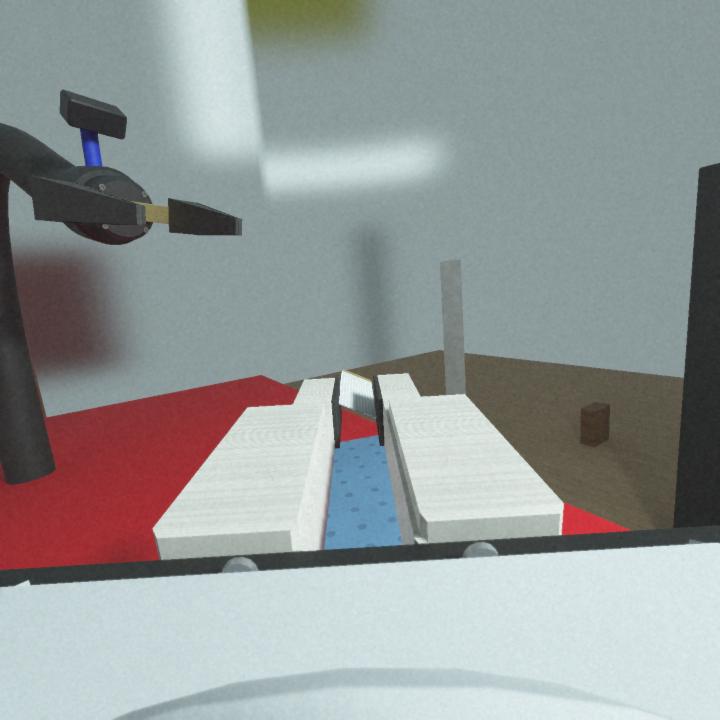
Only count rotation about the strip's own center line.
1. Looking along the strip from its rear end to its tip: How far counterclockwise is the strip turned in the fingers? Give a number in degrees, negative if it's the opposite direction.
-26
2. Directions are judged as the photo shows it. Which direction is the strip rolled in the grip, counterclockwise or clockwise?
clockwise
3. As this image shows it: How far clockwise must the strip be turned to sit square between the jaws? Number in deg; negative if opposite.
-26
